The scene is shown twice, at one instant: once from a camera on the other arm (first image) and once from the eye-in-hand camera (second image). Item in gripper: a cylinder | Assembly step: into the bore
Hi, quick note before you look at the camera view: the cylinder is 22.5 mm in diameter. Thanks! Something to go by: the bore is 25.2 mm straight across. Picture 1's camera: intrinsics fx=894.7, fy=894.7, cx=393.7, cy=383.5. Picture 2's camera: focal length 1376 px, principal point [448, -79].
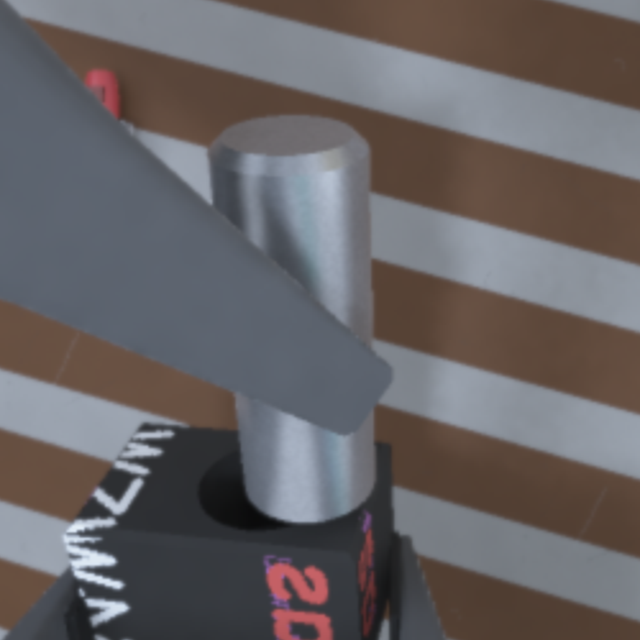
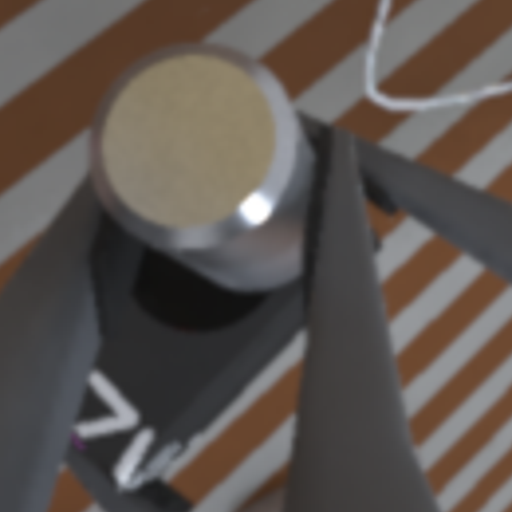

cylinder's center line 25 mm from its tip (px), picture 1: [302, 366]
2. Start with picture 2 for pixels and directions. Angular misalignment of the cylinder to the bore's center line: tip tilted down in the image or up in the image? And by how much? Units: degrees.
down, 1°
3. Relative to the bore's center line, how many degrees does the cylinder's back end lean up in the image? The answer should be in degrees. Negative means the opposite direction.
1
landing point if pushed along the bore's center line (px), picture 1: [312, 498]
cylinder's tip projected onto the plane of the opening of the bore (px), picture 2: [259, 215]
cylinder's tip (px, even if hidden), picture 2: [257, 214]
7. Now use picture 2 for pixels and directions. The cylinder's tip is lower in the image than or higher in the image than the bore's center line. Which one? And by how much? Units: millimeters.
higher, 4 mm
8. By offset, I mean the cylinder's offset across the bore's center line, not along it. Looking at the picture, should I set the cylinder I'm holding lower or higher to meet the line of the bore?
lower
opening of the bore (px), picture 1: [268, 483]
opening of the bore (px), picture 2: [202, 245]
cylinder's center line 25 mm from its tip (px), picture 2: [235, 190]
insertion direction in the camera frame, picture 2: [0.00, 0.31, 0.95]
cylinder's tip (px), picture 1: [310, 488]
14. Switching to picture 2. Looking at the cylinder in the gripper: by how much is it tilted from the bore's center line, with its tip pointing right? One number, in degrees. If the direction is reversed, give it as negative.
-1
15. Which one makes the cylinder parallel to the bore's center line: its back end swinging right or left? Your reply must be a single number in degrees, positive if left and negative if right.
1
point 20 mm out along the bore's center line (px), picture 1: [255, 391]
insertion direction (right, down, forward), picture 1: [0.03, 0.84, 0.54]
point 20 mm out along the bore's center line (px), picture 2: [178, 233]
